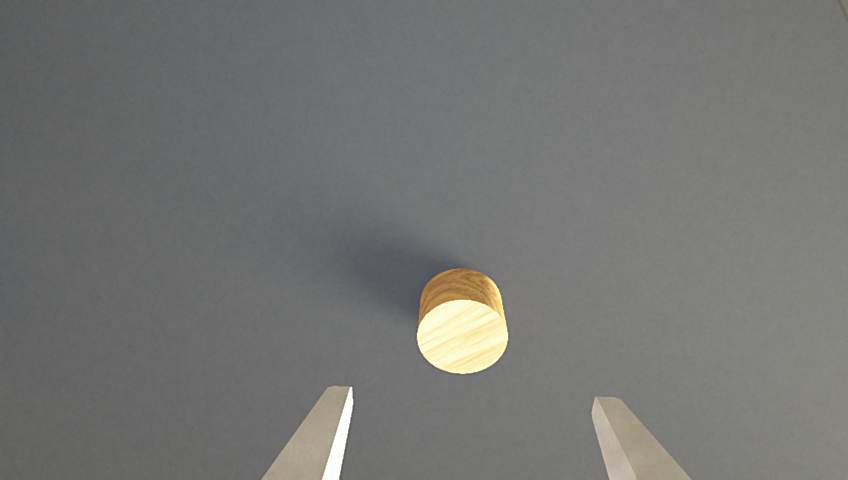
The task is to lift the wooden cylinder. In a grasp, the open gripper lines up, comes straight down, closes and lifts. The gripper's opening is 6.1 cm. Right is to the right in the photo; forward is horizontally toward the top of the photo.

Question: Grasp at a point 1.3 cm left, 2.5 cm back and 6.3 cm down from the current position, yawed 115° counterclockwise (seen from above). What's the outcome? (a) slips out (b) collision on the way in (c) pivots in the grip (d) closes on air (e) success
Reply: a
